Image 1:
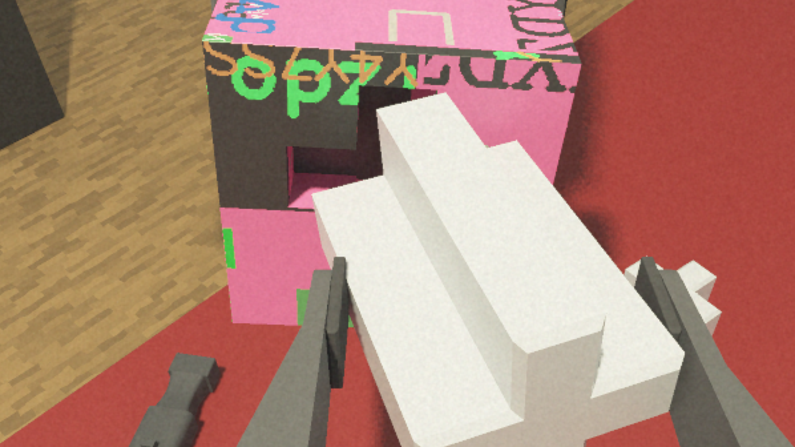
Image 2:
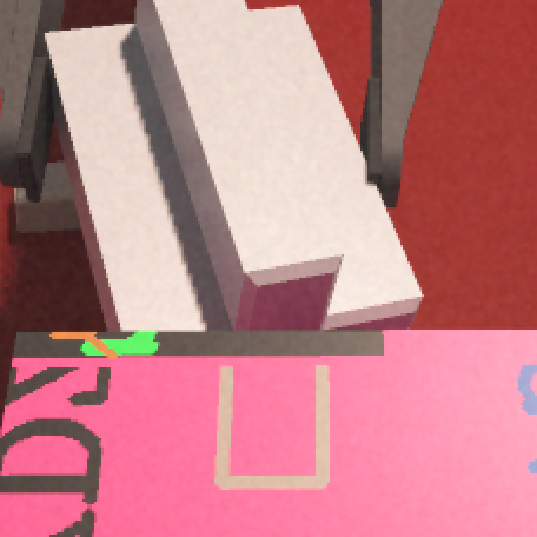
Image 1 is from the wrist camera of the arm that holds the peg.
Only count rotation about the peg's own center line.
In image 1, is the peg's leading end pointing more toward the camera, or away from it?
Away
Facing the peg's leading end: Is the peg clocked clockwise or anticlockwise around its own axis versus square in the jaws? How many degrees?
4 deg clockwise
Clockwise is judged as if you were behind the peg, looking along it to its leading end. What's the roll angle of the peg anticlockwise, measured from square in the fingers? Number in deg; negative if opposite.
4
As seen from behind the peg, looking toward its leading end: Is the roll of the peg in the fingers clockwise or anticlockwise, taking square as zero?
Anticlockwise
